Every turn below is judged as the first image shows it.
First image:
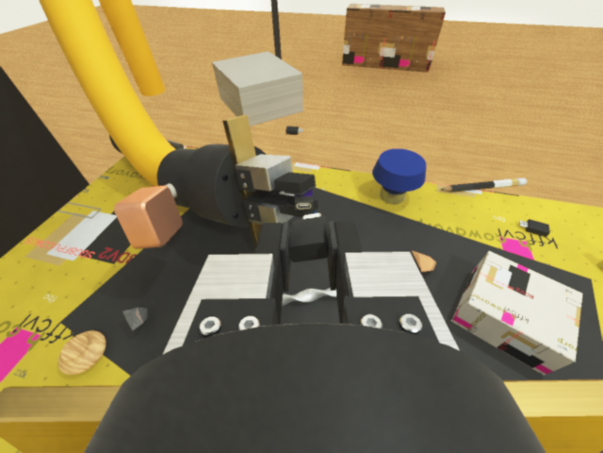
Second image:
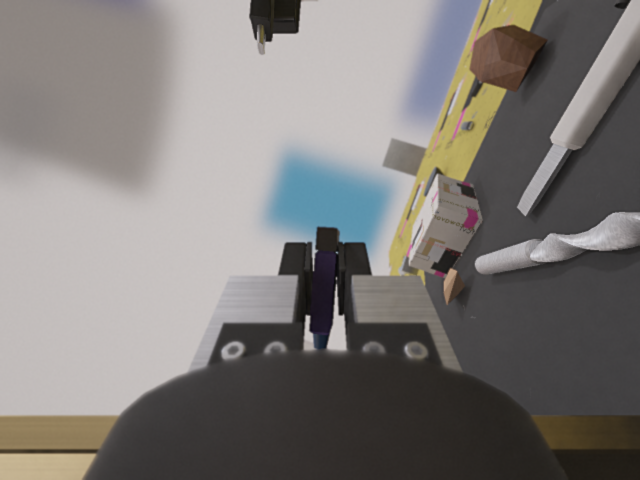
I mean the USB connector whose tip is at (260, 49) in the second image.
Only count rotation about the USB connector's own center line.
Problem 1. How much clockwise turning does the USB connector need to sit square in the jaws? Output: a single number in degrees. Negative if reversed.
12
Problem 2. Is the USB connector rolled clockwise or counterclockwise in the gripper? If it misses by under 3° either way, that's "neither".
Counterclockwise
